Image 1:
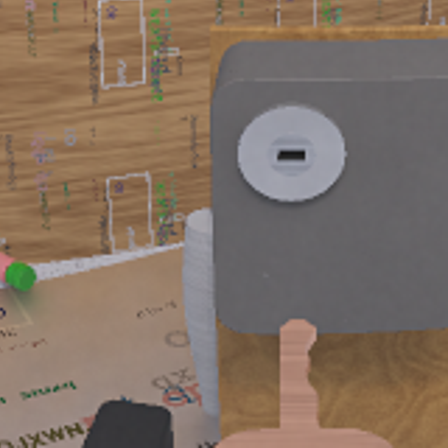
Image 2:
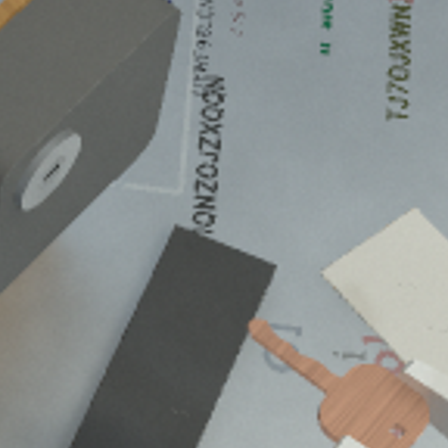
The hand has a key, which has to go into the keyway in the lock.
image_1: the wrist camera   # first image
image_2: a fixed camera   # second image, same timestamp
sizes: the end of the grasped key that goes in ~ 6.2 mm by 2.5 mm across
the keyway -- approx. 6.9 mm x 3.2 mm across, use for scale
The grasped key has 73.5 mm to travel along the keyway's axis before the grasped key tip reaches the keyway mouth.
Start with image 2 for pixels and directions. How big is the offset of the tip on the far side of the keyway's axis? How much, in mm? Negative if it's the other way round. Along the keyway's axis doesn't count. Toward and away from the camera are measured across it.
-0.2

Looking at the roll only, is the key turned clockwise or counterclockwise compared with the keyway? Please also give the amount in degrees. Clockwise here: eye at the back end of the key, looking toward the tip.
Hard to tell from this view: somewhere between 19° clockwise and 11° counterclockwise. I'd look again from closer, or from another side.
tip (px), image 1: x=297, y=324
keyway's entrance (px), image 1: x=291, y=155
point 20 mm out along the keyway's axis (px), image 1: x=292, y=190
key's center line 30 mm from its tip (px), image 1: x=302, y=438
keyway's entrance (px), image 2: x=51, y=172
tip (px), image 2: x=250, y=322
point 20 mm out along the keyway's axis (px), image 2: x=103, y=212
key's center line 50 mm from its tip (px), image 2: x=395, y=432
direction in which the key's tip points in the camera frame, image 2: [-0.73, -0.59, 0.34]
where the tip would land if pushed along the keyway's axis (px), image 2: x=51, y=171
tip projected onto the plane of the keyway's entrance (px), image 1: x=292, y=154

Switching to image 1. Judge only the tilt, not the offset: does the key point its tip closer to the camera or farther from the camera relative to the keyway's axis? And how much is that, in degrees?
0°
